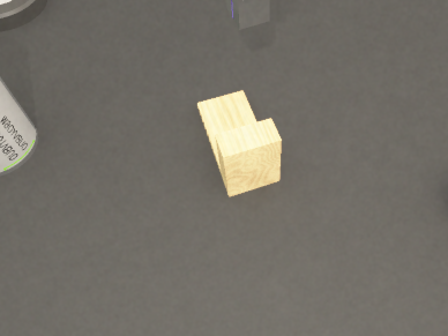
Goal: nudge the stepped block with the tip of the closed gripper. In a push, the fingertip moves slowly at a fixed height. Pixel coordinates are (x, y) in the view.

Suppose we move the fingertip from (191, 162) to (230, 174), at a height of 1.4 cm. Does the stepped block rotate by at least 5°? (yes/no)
yes
